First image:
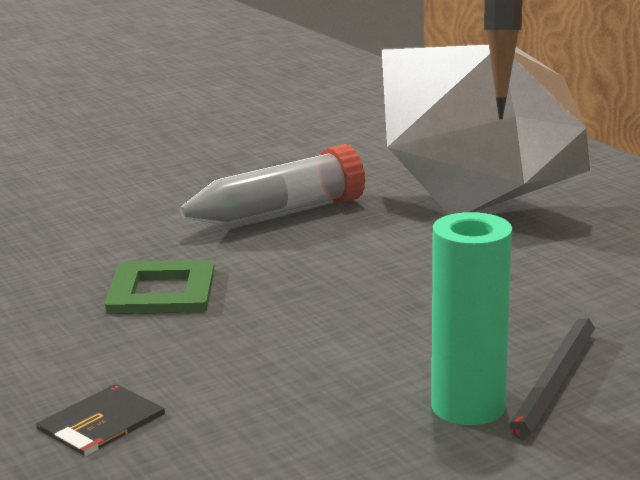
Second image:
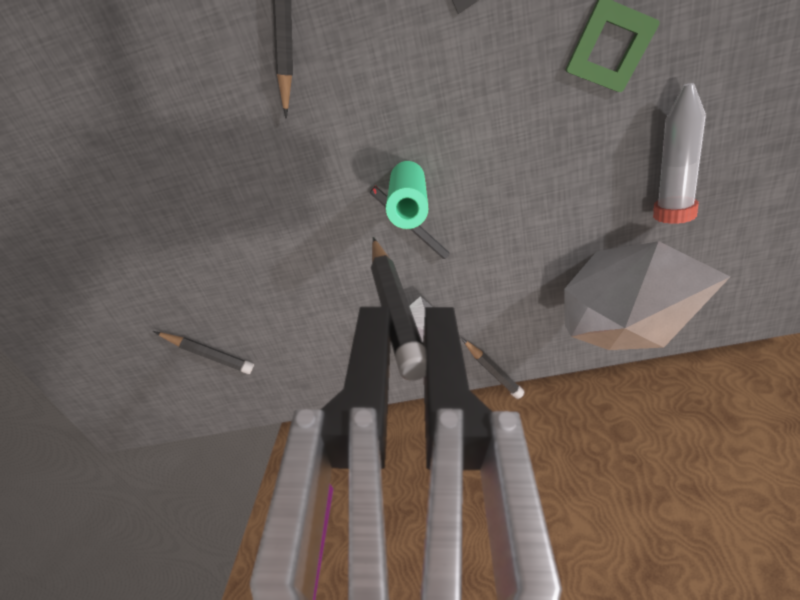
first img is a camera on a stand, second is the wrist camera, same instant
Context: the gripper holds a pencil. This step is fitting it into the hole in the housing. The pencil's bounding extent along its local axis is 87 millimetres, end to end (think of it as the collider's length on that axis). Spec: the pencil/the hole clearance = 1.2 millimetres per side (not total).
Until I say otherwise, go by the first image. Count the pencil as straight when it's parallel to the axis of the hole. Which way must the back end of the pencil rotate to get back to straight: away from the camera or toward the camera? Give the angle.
Toward the camera, 14°
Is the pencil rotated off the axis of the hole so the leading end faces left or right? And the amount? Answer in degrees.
0 degrees
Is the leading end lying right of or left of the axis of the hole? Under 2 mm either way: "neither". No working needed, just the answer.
Right
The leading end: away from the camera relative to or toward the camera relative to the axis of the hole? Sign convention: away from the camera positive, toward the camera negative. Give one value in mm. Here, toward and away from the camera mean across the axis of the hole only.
-14.1
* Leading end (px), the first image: [500, 119]
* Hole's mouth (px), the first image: [472, 227]
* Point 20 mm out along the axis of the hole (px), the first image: [473, 163]
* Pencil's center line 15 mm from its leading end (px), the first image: [502, 63]
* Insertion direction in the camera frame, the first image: [0.03, 0.92, 0.40]
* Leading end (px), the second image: [373, 237]
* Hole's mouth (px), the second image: [407, 208]
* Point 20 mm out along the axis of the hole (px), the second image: [407, 222]
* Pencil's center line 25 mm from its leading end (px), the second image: [382, 265]
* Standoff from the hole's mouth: 38.4 mm
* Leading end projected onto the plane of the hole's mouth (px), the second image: [378, 210]
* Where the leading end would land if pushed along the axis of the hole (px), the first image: [496, 247]
